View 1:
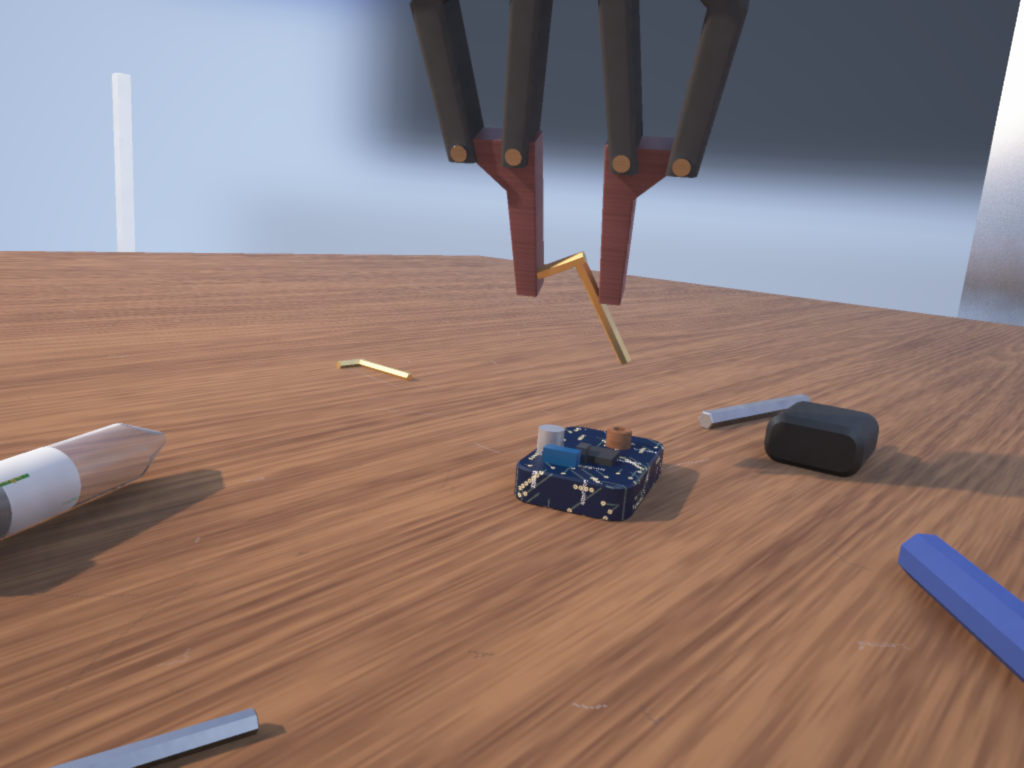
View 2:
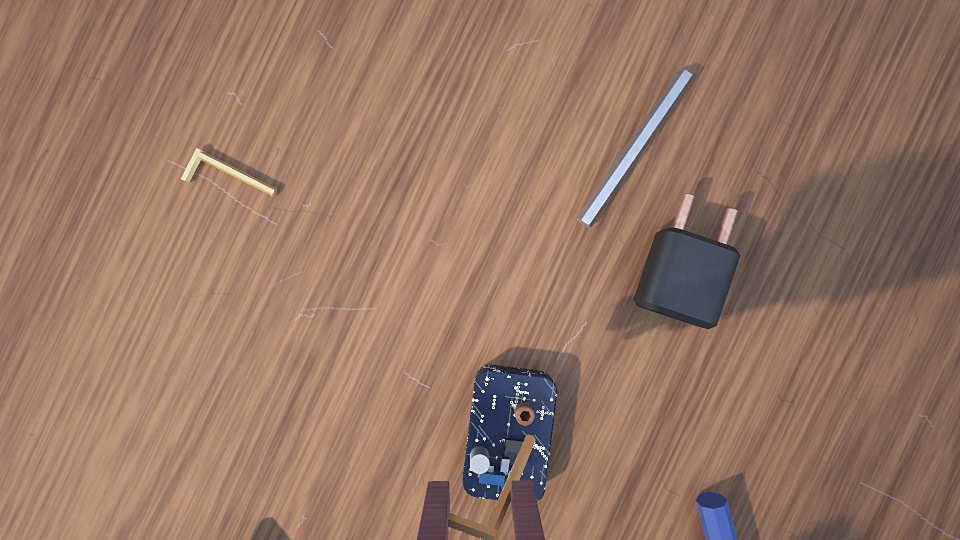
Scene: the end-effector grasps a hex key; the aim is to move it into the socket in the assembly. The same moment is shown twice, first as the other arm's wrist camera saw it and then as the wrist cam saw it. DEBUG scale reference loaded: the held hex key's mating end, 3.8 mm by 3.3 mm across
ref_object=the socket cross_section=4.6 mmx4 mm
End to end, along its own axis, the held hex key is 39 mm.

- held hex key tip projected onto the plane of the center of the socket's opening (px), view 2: [523, 416]
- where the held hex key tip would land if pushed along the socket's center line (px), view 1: [617, 429]
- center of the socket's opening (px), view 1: [619, 429]
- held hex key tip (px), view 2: [530, 438]
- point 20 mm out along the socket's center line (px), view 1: [626, 366]
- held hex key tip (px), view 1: [625, 361]
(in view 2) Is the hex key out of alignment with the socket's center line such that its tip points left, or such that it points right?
right
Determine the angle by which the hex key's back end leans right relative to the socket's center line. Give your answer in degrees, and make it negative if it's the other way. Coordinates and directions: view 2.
-31
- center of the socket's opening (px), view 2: [525, 416]
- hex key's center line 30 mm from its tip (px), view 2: [498, 513]
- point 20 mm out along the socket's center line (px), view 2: [531, 436]
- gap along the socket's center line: 22 mm
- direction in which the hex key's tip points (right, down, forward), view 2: [0.41, -0.38, 0.83]
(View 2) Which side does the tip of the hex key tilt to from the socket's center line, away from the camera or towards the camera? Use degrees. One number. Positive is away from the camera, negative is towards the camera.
-16
